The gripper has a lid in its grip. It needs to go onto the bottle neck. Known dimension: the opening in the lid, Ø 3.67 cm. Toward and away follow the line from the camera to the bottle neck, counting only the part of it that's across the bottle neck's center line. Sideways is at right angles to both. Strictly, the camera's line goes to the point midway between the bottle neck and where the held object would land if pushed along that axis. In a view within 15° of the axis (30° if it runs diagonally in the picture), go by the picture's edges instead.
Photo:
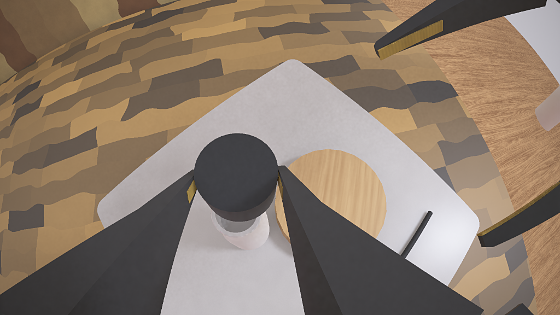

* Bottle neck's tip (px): [235, 211]
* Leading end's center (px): [239, 186]
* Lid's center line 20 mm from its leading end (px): [236, 172]
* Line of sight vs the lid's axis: 20 deg
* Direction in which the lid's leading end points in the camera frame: [-0.06, 0.44, 0.90]
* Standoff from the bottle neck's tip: 35.6 mm
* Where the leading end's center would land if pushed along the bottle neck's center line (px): [247, 203]
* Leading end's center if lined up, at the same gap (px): [225, 196]
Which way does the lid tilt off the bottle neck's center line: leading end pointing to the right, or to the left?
Left
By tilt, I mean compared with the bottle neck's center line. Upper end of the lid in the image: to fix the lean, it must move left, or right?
left
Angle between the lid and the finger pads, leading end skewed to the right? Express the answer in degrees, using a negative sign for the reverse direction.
0
